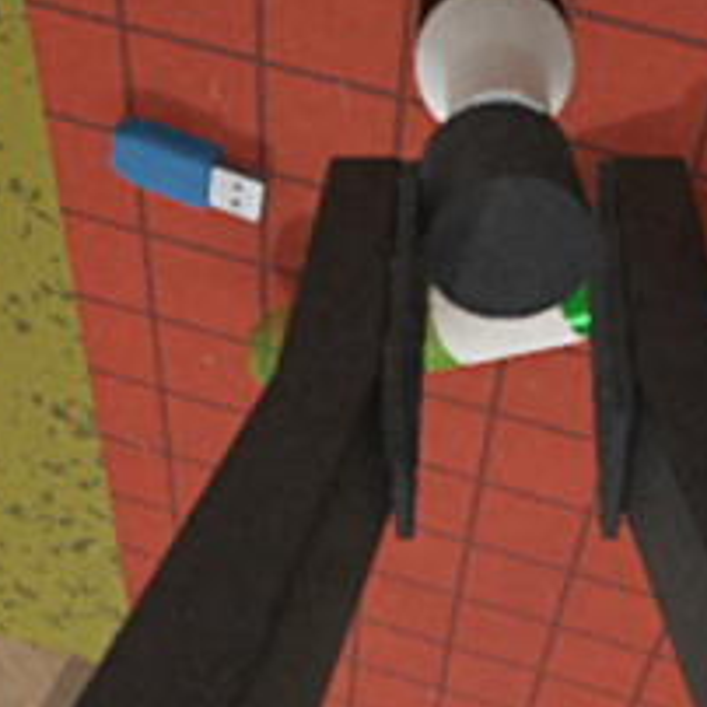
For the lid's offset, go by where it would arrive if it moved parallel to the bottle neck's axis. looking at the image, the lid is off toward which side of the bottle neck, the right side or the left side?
the left side

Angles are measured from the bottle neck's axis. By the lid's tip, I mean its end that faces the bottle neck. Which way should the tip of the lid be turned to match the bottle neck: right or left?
Right

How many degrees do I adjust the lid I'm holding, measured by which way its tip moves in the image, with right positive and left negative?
3°
